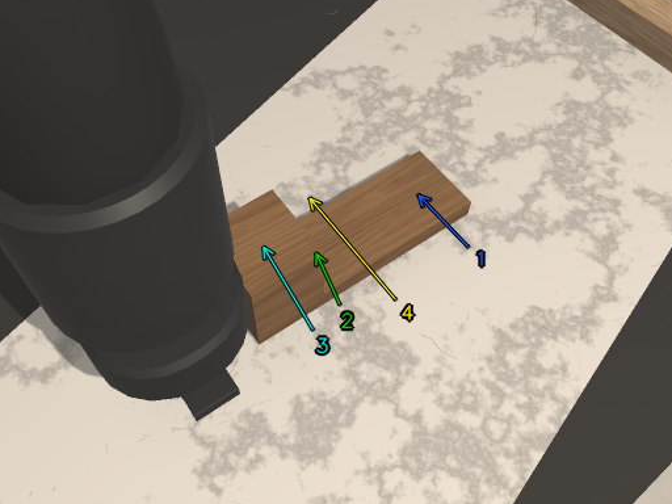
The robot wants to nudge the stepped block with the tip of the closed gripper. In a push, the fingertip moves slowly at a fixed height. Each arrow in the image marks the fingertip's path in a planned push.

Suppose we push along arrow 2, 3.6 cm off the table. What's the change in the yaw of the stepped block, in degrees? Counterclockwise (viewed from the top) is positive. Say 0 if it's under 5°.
0
